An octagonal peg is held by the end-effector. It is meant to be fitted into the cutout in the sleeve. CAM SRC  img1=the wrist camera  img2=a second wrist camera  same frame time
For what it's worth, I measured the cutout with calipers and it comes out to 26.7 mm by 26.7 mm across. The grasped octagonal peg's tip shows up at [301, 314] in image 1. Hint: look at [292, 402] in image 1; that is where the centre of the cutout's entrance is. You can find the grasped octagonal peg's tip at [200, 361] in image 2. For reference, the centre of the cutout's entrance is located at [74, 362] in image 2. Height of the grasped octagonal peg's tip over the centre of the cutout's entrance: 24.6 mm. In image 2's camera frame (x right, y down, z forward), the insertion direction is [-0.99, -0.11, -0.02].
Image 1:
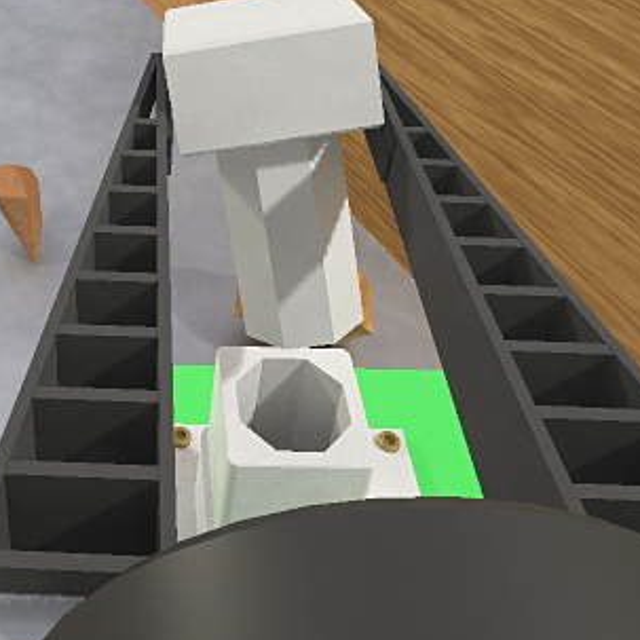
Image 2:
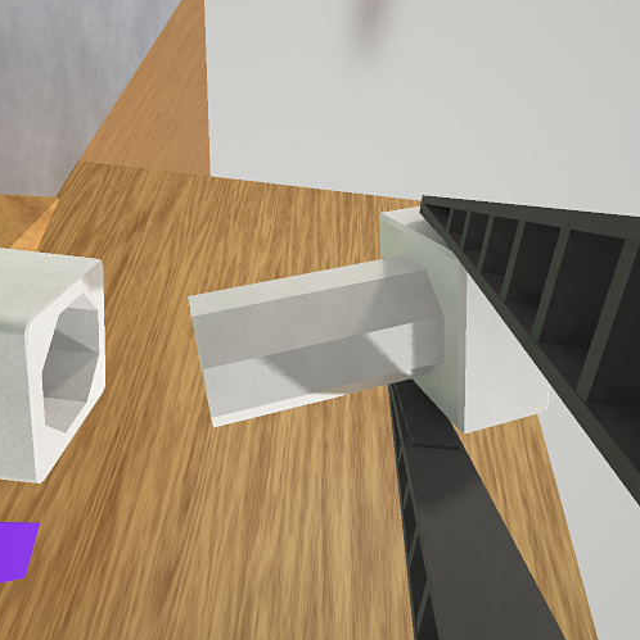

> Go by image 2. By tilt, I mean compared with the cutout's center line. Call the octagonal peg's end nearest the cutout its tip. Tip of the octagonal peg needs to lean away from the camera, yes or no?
Yes

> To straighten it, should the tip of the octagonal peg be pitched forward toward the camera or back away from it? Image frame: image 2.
The tip should be pitched back away from the camera.

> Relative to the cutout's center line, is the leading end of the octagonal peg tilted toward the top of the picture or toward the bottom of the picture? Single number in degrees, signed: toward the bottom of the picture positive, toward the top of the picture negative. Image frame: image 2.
19

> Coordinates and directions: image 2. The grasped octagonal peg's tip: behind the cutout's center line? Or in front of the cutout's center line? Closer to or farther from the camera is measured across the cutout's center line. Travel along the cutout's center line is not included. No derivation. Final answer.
Behind

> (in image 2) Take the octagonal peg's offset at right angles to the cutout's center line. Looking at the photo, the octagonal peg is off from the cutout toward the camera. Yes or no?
No
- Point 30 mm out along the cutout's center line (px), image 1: [308, 317]
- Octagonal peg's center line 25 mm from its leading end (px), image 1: [286, 217]
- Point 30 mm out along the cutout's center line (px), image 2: [221, 378]
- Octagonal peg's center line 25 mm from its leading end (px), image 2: [312, 337]
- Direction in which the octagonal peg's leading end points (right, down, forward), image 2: [-0.96, 0.19, -0.22]
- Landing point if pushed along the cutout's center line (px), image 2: [85, 349]
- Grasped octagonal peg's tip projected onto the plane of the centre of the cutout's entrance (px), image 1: [288, 383]

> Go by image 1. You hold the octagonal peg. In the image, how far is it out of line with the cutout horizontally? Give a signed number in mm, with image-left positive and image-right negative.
+2 mm

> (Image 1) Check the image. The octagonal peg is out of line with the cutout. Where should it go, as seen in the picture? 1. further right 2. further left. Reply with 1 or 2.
1
